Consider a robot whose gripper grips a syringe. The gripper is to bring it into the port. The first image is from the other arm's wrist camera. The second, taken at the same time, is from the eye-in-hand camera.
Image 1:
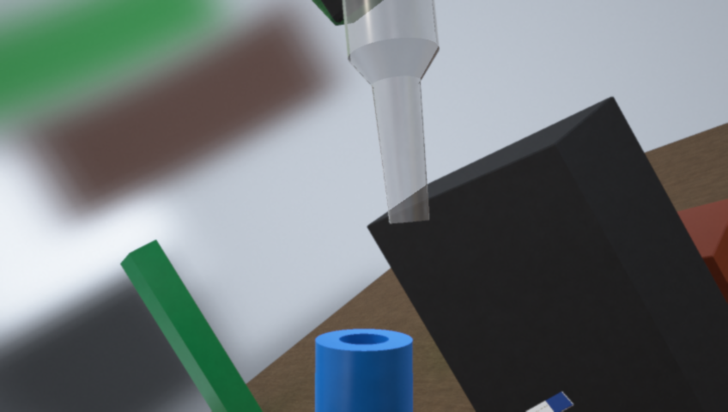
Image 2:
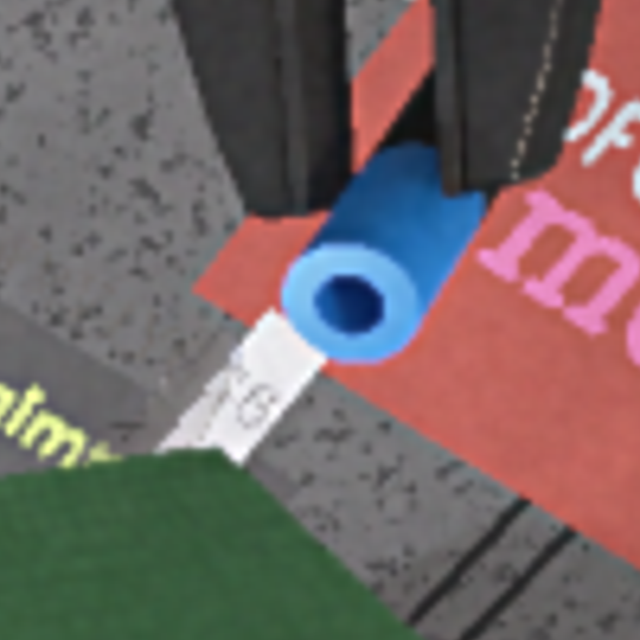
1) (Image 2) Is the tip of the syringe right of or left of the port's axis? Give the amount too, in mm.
left, 6.6 mm

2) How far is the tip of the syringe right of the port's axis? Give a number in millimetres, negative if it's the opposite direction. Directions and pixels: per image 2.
-6.6

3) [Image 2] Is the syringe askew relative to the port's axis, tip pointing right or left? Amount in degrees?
left, 3.1°

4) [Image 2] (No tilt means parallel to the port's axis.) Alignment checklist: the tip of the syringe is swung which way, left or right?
left

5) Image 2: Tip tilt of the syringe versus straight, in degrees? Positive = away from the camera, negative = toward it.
+4.6°

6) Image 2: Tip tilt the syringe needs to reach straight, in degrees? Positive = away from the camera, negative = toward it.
-4.6°
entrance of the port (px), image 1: (364,338)
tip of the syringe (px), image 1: (409,221)
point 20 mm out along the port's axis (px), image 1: (364,160)
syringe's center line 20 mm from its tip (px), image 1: (391,31)
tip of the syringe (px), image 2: (215,351)
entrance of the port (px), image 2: (349,305)
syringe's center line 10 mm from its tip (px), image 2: (174,422)
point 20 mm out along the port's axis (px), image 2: (254,451)
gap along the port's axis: 13.0 mm
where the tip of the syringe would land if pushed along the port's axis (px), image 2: (278,260)
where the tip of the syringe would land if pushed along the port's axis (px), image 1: (410,349)
